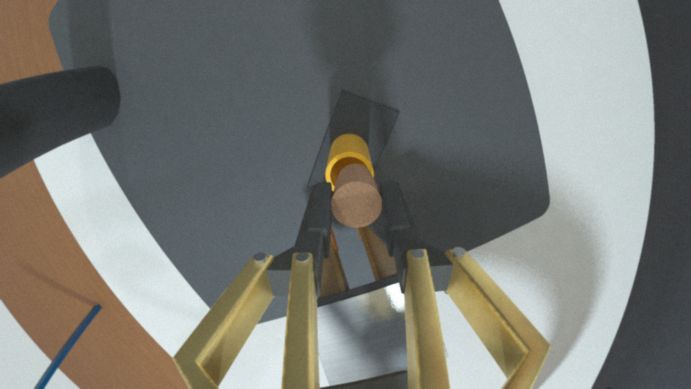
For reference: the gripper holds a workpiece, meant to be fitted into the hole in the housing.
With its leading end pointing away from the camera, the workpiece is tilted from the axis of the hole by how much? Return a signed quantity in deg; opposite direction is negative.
0

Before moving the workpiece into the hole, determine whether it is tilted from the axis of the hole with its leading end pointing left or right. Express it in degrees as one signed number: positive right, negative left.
0

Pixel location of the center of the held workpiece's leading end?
(355, 180)

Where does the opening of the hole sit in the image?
(349, 175)

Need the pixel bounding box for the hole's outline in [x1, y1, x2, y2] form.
[330, 156, 369, 193]

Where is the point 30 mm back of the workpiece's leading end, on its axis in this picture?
(356, 202)

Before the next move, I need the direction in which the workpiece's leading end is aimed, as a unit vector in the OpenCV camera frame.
[0.01, -0.40, 0.91]

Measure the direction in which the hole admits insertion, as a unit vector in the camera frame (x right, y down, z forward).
[0.01, -0.40, 0.91]

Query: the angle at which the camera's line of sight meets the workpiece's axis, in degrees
21°

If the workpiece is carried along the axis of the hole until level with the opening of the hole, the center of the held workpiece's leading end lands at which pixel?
(354, 176)
